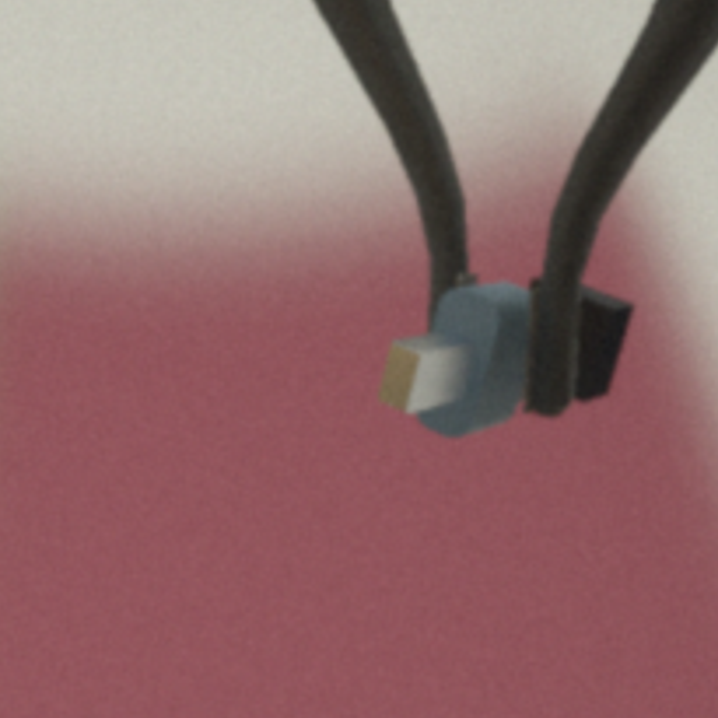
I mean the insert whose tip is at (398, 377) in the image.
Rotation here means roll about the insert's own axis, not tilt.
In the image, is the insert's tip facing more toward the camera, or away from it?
toward
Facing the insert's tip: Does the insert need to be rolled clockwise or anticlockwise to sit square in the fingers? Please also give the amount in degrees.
anticlockwise, 11 deg
